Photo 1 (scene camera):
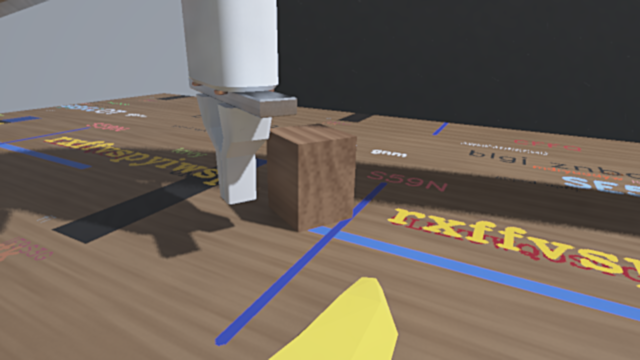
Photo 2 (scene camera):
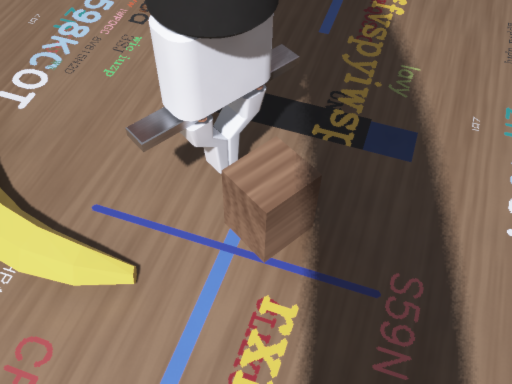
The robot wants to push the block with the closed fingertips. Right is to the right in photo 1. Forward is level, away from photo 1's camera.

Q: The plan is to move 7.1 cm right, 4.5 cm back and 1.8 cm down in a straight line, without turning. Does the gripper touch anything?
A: Yes
